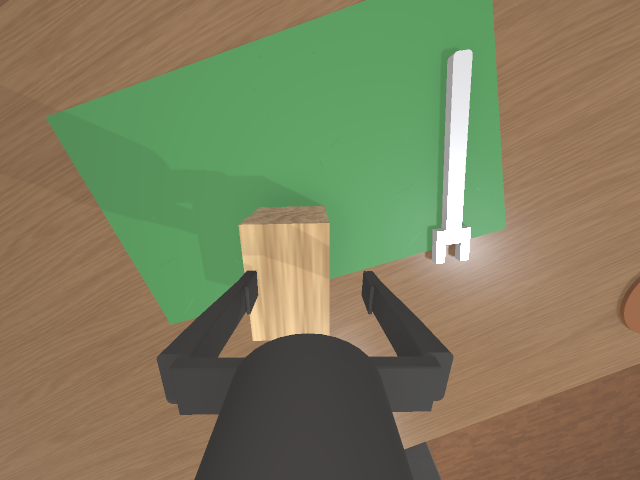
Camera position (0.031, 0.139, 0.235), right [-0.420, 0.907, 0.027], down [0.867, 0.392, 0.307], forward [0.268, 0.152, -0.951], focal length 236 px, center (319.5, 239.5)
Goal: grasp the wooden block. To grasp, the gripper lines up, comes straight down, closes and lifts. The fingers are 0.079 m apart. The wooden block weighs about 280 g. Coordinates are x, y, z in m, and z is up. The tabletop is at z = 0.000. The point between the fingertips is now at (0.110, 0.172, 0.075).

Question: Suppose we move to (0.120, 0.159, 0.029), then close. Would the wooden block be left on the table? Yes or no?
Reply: No

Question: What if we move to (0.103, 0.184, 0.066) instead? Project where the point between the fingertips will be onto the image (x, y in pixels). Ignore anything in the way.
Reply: (328, 276)

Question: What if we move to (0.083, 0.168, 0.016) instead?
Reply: (319, 228)

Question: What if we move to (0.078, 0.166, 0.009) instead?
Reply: (318, 221)

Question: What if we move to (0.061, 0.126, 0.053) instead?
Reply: (282, 194)
